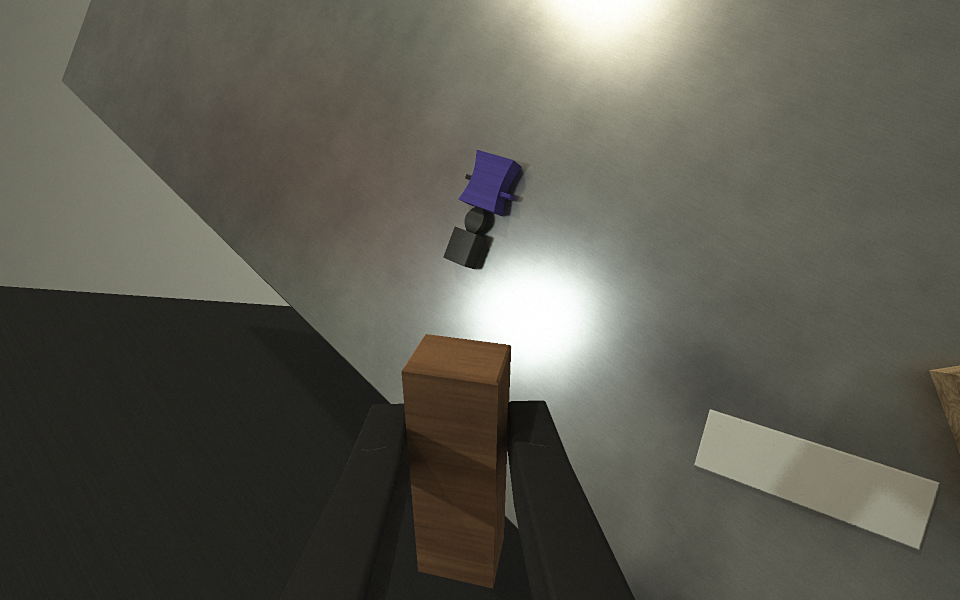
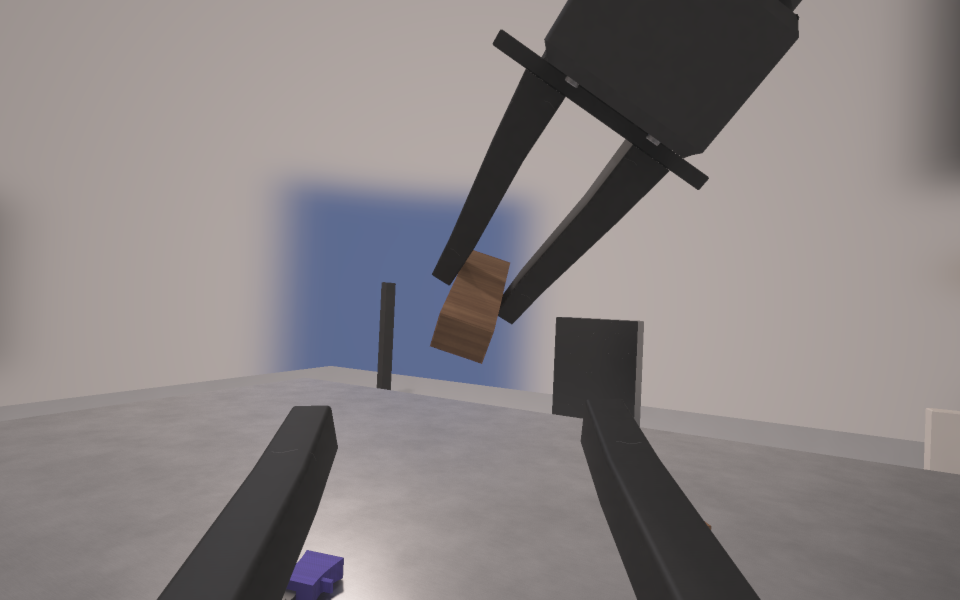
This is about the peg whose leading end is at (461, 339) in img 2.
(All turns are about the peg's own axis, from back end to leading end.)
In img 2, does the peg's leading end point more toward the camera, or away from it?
toward
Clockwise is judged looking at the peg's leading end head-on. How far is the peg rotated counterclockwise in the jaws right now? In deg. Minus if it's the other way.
15
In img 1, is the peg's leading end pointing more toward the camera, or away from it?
away
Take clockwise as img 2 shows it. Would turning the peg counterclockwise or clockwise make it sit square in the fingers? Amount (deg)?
clockwise, 15°
